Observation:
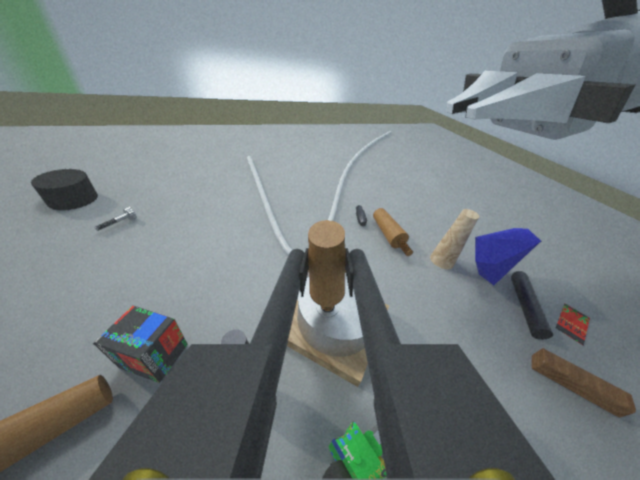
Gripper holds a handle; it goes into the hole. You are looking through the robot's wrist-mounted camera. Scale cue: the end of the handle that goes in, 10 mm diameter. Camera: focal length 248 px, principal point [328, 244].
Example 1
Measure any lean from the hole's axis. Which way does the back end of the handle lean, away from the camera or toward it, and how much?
Toward the camera, 9 degrees.

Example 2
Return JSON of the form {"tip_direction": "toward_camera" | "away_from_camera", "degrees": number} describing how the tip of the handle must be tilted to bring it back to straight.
{"tip_direction": "toward_camera", "degrees": 9}

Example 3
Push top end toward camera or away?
away

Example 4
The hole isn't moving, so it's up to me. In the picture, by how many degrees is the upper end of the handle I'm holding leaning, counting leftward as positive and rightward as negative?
6°

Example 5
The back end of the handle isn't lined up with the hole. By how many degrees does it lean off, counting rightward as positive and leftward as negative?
-6°

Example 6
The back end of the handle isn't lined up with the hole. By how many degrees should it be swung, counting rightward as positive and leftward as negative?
+6°
